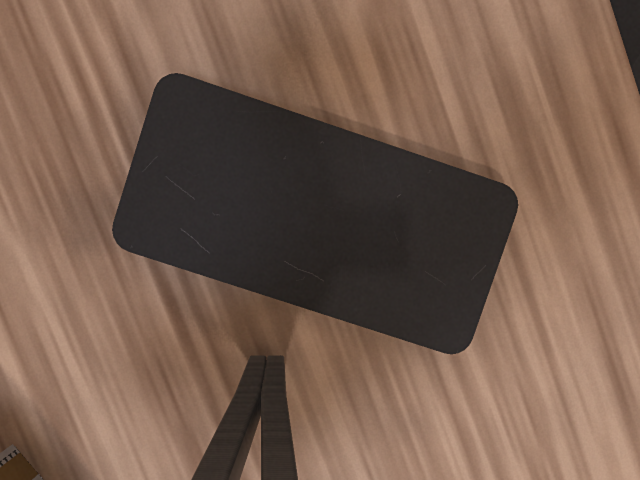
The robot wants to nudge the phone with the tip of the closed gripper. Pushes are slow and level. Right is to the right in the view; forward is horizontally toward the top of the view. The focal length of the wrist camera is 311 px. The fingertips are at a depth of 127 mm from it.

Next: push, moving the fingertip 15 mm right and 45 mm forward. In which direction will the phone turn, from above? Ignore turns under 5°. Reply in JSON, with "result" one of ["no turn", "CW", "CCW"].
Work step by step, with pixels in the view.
The push goes from (267, 367) to (303, 257).
In the view, it goes mostly up.
The center of mass is at (317, 217).
The push's line passes through the center of mass.
Pushing up, through the center of mass, slides it with almost no turn.
Answer: {"result": "no turn"}
